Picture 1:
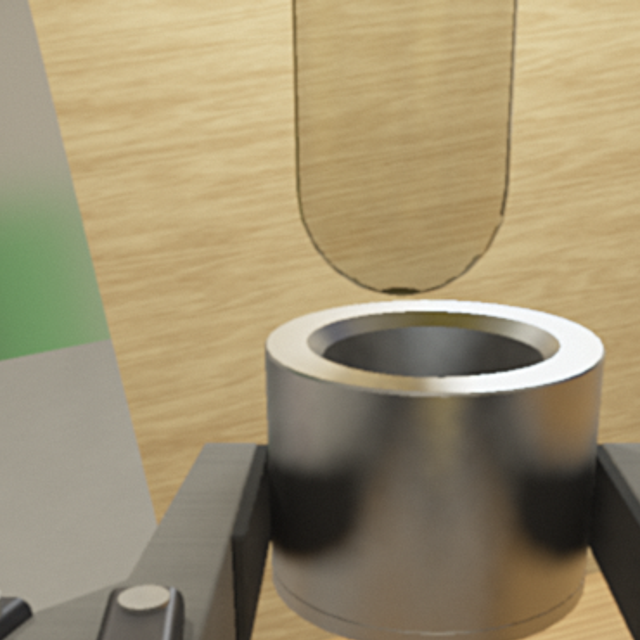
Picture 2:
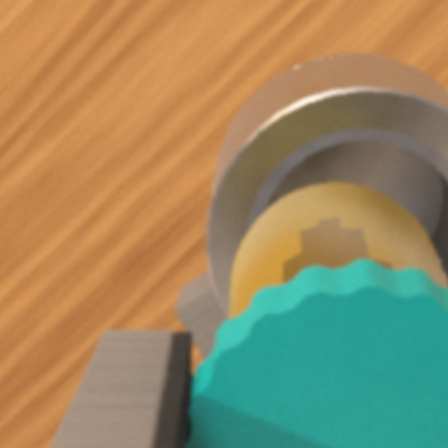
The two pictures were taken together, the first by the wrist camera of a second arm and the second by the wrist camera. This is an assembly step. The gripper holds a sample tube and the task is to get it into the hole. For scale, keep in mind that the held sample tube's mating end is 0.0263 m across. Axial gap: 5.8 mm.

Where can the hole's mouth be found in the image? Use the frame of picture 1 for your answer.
(433, 340)
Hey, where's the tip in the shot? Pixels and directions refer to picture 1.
(400, 291)
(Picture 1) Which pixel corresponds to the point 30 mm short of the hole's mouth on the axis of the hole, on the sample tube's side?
(439, 93)
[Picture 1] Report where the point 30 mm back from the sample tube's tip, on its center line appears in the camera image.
(404, 39)
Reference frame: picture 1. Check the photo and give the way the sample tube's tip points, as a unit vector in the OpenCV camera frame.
[0.00, 0.93, 0.38]
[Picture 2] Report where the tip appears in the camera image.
(331, 260)
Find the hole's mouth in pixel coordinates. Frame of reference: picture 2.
(364, 245)
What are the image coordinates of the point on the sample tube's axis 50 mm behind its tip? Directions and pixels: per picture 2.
(353, 395)
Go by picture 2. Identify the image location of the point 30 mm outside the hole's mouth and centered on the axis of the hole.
(380, 313)
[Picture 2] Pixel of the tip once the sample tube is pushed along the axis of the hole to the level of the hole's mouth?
(329, 248)
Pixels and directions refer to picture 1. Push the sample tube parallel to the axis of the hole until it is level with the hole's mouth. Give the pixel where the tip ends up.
(400, 335)
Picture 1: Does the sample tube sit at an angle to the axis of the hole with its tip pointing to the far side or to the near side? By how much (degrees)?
0.0 deg
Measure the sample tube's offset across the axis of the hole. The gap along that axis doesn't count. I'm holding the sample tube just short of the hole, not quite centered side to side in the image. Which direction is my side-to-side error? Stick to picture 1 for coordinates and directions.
Leftward.
